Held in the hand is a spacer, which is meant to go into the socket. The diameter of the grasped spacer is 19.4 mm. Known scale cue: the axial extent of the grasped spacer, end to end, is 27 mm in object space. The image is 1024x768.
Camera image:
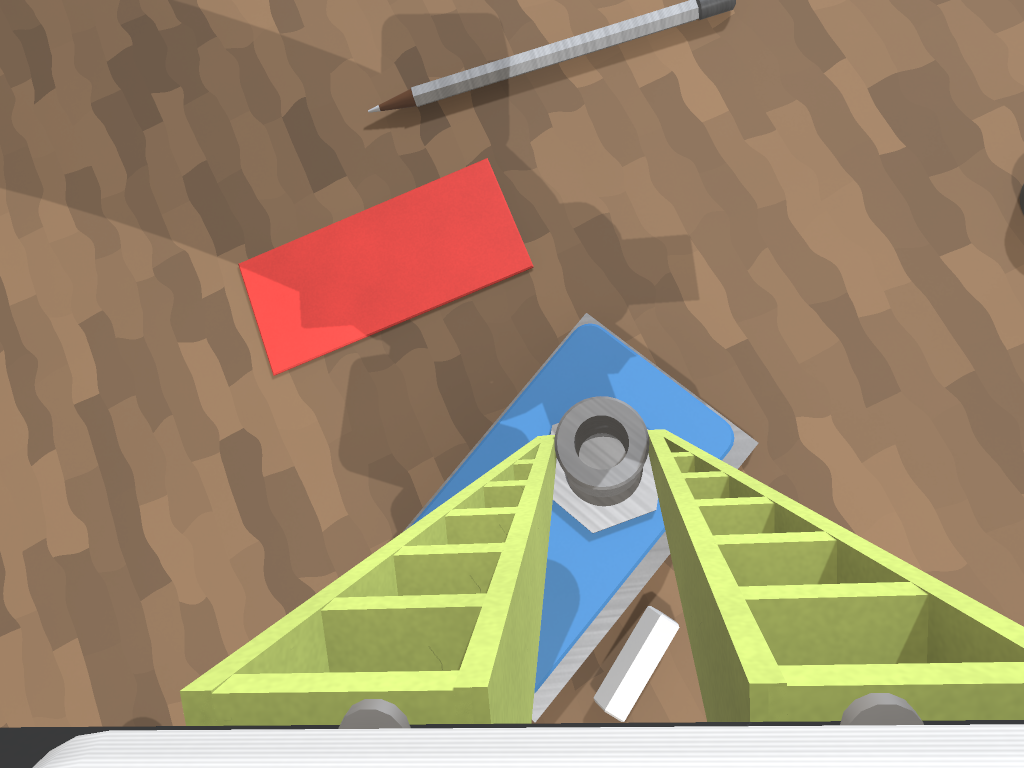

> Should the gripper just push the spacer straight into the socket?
Yes. It's lined up and straight, so push it straight in.
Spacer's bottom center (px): (602, 456)
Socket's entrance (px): (603, 466)
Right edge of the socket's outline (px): (642, 466)
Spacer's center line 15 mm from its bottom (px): (601, 448)
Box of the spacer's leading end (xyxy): [561, 416, 643, 497]
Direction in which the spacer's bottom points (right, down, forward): [0.12, 0.20, 0.97]
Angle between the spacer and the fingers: 23.2 degrees
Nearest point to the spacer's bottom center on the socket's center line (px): (602, 456)
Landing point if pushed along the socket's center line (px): (603, 466)
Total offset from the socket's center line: 0 mm
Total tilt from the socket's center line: 0.3 degrees
